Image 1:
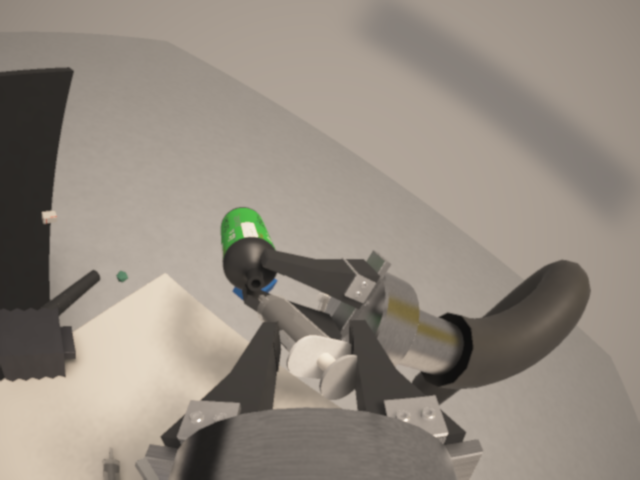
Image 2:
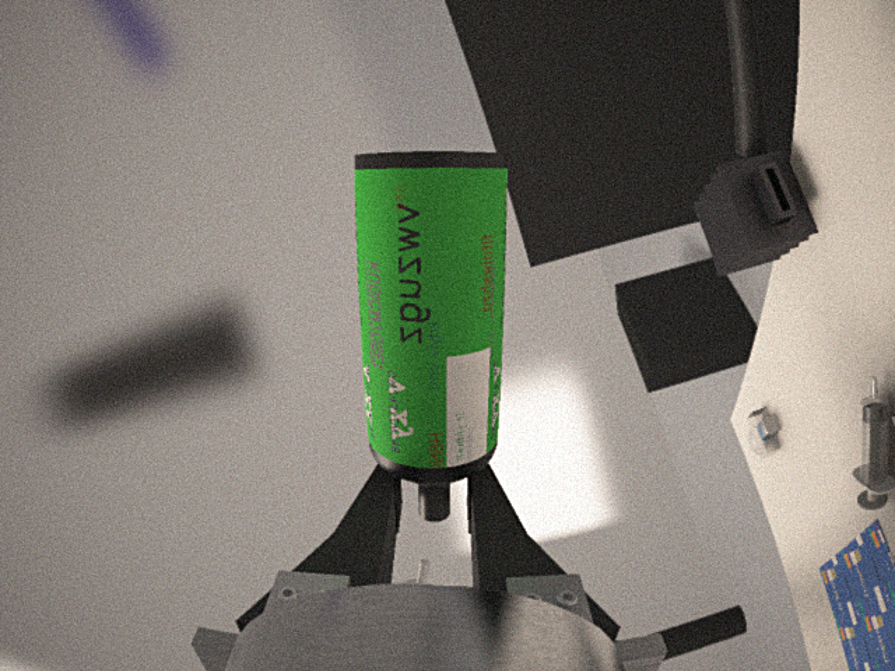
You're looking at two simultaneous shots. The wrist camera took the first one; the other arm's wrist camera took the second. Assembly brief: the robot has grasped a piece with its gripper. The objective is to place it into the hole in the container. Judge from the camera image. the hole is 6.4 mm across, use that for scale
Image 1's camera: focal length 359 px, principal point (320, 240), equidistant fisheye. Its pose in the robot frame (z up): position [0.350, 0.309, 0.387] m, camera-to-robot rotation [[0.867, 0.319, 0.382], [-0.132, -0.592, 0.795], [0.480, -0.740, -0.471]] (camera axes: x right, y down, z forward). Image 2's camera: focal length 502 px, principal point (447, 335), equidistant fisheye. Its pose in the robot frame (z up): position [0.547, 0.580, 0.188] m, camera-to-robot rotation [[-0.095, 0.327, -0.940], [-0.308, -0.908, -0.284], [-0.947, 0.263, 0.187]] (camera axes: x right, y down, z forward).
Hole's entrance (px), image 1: (256, 283)
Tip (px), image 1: (261, 297)
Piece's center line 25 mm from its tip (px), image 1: (280, 317)
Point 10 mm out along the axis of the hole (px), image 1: (257, 290)
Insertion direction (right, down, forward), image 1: [-0.27, -0.33, 0.90]
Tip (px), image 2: (425, 561)
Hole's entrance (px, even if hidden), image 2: (434, 512)
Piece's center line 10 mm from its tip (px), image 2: (421, 582)
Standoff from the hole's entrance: 27.0 mm
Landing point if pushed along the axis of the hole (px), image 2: (423, 508)
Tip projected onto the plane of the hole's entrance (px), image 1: (256, 277)
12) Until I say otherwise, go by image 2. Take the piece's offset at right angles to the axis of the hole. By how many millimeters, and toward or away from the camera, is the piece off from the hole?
2.2 mm away from the camera.
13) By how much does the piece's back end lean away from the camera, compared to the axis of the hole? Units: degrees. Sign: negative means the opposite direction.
-13
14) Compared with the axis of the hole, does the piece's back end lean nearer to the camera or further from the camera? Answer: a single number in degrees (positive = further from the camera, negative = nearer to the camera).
-13
